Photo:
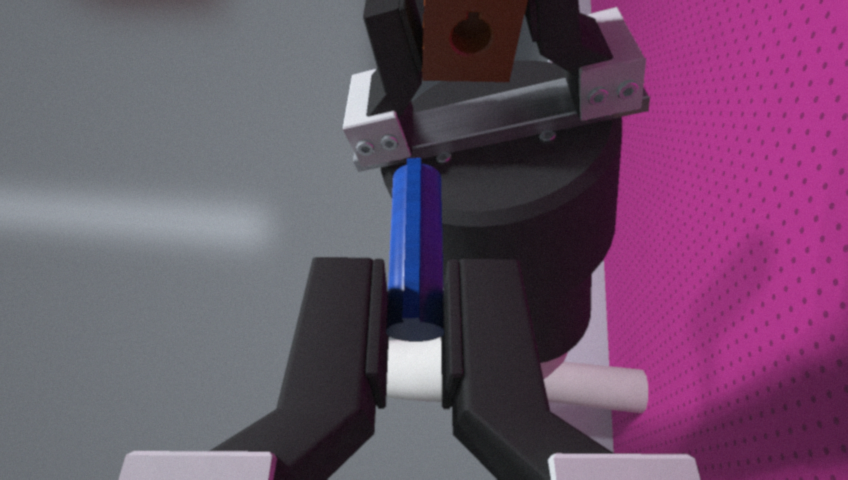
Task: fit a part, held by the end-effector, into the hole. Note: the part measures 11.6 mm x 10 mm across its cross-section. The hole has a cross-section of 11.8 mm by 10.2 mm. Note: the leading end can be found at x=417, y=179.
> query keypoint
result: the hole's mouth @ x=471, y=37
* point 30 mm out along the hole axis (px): x=477, y=123
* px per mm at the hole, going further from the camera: 3.5
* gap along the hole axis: 45.5 mm
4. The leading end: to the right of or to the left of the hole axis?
left
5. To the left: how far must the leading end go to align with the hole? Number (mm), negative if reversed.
-13.4
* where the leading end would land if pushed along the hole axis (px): x=419, y=39
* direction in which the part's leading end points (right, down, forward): [0.00, -0.86, 0.51]
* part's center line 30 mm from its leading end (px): x=415, y=315
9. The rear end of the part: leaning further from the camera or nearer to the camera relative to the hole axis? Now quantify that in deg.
0°
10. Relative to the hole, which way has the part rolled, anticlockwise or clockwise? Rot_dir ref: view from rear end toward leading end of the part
anticlockwise
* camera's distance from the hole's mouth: 13.1 cm
